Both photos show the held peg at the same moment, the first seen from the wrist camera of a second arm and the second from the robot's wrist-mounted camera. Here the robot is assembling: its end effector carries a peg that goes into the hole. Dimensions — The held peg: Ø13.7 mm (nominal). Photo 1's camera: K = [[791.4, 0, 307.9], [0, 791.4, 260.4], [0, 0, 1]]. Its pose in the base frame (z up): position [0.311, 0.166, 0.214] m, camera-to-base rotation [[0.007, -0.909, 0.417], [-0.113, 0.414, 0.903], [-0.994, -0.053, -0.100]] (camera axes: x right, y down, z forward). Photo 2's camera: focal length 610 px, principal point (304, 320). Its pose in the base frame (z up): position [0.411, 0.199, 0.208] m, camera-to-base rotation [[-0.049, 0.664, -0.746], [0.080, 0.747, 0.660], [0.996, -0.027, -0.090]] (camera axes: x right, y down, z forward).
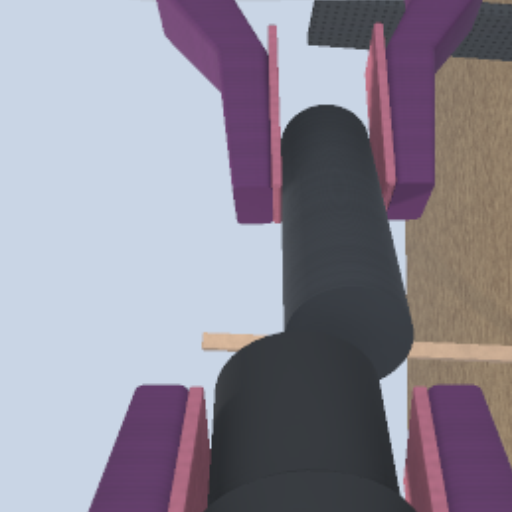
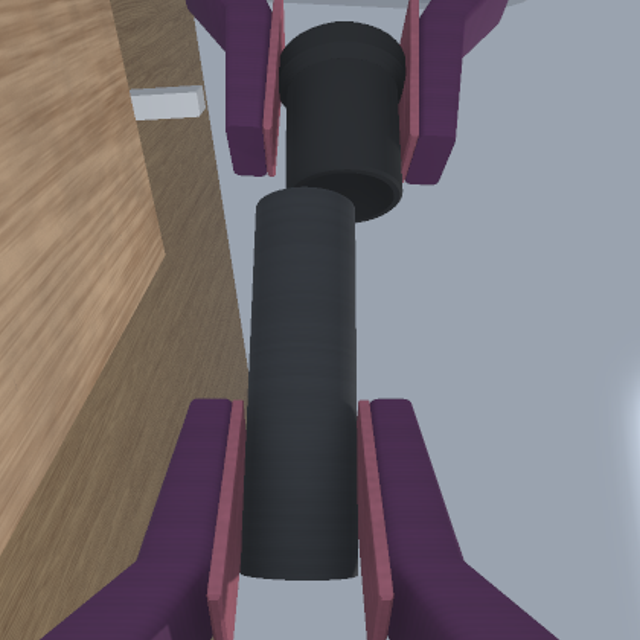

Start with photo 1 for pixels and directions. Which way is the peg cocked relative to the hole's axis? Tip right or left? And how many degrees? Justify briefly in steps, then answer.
Tip at (349, 339)
30 mm back along its center line: (331, 198)
If it were straight, that would be at (328, 197)
The difference has a component of 3.0 px right
At about 7.32 px/mm, that's 3.0 / 7.32 = 0.4 mm
Its rear end leans asin(0.4 / 30) = 1° that way, so its tip points left
Answer: Left, 1°

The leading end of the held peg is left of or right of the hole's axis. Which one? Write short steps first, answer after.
Tip at (349, 339), hole at (297, 392)
Gap along the axis ≈ 3.9 mm
Pushed straight in, it lands at (352, 364)
Its miss has a component of 57.5 px right
Scale that way ≈ 9.77 px/mm
Offset = 57.5 / 9.77 = 5.9 mm
Answer: Right

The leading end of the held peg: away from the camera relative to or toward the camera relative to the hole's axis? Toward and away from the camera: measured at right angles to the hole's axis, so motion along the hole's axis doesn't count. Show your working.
Photo 1: tip at (349, 339), hole at (297, 392)
Photo 2: tip at (305, 211), hole at (343, 199)
Let g be the gap along the axis, d the offset away from photo 1's camera, and s the offset to the right in photo 1
s ≈ 5.9 mm
In photo 1 it looks 5.1 mm out along the axis: 0.69 g - 0.72 d + 0.04 s = 5.1
In photo 2 it looks 1.5 mm out along the axis: 0.88 g + 0.47 d - 0.08 s = 1.5
Solving: g = 3.9 mm, d = -3.0 mm
Answer: Toward

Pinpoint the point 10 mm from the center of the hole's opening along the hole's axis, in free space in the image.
(294, 330)

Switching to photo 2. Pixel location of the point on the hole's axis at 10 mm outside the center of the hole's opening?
(344, 262)

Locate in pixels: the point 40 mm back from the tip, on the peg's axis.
(300, 515)

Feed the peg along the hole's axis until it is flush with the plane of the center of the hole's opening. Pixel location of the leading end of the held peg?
(305, 186)
